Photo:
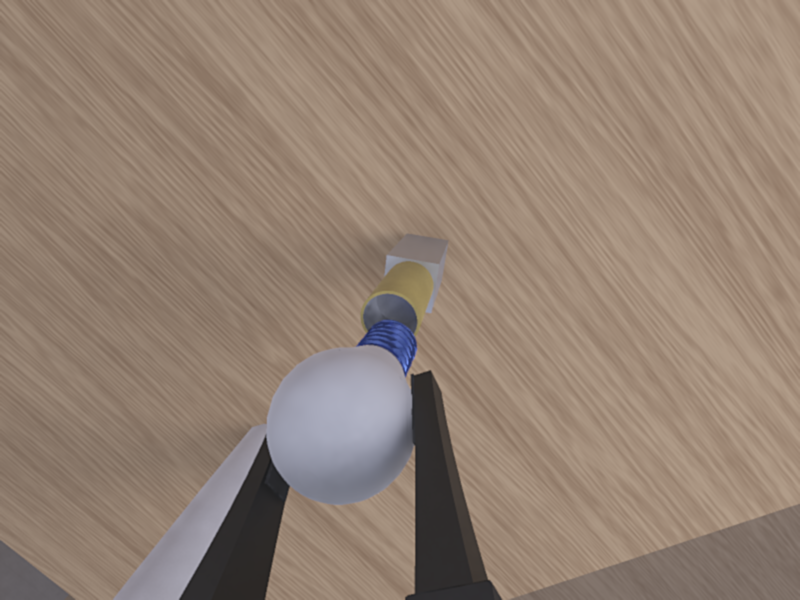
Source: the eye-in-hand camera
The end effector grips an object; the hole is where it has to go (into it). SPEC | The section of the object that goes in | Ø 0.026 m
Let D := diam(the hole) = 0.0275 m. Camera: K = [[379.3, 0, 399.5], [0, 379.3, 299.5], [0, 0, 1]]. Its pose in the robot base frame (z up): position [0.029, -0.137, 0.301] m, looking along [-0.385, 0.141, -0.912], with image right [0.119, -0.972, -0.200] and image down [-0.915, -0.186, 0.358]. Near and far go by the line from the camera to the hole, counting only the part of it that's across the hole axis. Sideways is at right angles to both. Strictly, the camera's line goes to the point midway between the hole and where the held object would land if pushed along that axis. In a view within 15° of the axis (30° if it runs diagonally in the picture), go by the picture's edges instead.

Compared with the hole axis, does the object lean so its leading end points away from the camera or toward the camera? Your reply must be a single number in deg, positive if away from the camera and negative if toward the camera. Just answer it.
-4
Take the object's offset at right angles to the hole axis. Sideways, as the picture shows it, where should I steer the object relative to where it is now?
Further left
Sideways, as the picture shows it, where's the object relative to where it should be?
Too far right
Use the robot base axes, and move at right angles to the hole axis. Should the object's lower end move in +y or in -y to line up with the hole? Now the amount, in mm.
+y, 4 mm
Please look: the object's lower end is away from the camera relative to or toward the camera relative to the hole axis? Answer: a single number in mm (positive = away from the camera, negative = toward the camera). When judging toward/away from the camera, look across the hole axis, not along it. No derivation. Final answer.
6
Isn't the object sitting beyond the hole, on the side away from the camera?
Yes
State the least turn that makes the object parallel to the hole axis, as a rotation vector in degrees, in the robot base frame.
[4, 3, 0]
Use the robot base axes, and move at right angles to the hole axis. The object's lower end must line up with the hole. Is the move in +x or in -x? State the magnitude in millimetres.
+x, 8 mm
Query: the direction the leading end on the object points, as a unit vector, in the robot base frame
[0.05, -0.07, -1.00]
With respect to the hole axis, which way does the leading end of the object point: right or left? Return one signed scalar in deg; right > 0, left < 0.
3
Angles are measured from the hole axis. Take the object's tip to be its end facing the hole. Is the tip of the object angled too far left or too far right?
Too far right
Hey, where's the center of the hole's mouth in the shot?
(389,319)
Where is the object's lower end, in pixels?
(392,342)
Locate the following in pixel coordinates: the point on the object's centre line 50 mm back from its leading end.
(351,408)
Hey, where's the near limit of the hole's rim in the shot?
(401,297)
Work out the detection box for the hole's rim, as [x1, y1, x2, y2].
[363, 293, 417, 344]
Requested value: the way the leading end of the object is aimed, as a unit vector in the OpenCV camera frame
[0.28, -0.38, 0.88]
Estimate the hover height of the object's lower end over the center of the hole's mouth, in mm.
8 mm
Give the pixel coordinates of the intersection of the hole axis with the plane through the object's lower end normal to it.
(386,326)
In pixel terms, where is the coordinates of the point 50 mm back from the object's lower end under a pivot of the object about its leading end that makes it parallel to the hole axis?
(362,406)
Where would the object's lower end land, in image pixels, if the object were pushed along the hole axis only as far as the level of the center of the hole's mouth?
(395,335)
